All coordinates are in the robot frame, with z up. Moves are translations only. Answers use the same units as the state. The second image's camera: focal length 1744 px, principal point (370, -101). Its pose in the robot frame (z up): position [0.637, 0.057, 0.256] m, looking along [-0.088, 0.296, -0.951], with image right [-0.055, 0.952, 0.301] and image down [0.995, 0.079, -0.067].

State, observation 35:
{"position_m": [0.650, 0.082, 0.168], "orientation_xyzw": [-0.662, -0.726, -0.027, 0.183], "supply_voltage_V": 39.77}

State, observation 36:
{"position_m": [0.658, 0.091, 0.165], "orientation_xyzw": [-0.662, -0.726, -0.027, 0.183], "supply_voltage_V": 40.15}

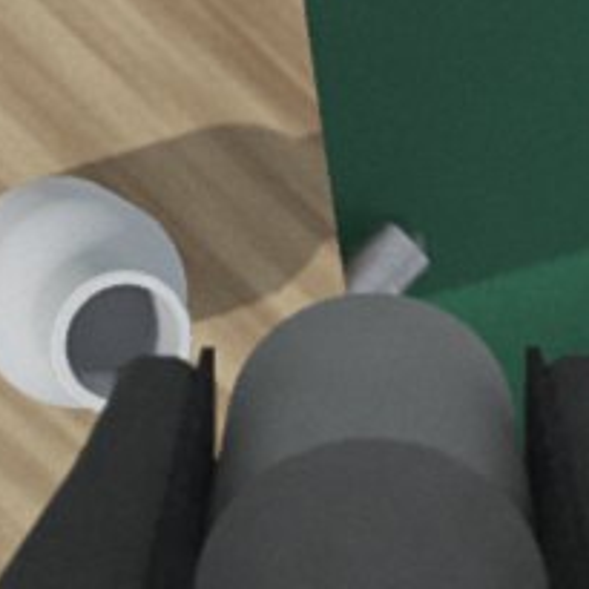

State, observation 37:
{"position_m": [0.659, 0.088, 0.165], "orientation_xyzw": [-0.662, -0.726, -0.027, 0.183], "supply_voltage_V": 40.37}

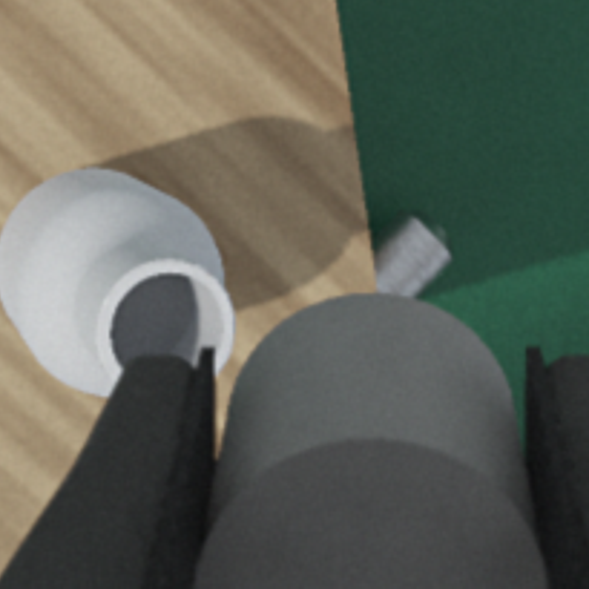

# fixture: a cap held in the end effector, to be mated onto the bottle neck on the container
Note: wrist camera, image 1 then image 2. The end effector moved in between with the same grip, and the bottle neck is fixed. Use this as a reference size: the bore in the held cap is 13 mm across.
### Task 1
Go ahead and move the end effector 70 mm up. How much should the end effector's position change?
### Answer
[0.000, 0.000, 0.070]

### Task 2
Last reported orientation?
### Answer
[-0.662, -0.726, -0.027, 0.183]

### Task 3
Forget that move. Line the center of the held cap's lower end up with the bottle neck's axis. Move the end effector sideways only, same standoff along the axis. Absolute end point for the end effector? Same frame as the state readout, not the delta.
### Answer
[0.660, 0.084, 0.165]
